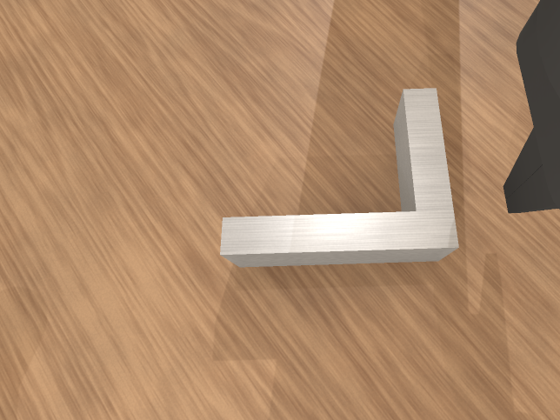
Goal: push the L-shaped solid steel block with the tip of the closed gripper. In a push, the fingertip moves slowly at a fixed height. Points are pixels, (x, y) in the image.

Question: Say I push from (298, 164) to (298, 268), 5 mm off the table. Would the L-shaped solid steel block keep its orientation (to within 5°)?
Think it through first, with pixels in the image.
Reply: In the image, it goes mostly down.
The center of mass is at (370, 209). Projected to the push's height, it's at (368, 216).
The push's line passes left of the center of mass.
Pushing down, left of the center of mass, turns it counterclockwise.
Answer: No
